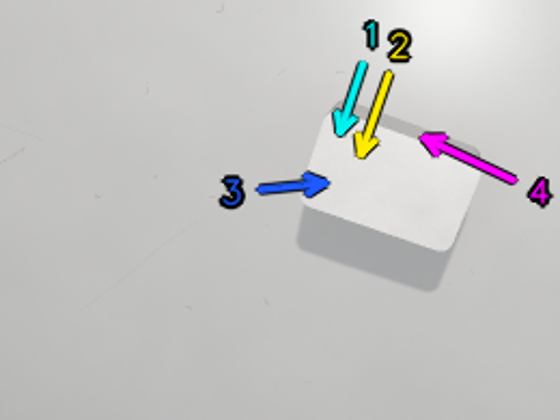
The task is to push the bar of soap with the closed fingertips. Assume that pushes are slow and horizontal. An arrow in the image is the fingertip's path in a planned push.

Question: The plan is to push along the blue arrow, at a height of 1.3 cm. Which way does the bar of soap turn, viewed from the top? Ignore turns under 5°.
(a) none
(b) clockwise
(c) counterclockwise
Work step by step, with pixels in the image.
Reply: The push goes from (260, 189) to (324, 183).
In the image, it goes mostly right.
The center of mass is at (392, 175).
The push's line passes through the center of mass.
Pushing right, through the center of mass, slides it with almost no turn.
Answer: a
